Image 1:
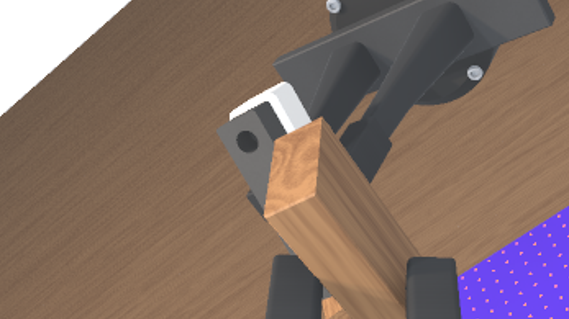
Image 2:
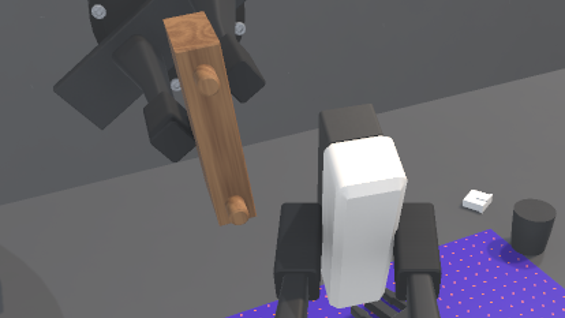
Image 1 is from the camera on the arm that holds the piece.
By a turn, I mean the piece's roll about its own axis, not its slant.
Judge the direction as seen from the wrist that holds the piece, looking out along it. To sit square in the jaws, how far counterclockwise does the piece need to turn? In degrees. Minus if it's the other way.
-31

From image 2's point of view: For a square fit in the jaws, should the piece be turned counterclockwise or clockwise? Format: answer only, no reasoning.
counterclockwise

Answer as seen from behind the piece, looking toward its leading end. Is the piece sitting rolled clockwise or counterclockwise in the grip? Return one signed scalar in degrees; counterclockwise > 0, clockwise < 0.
31

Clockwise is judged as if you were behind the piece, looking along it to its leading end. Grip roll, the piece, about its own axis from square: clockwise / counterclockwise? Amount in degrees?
counterclockwise, 31°
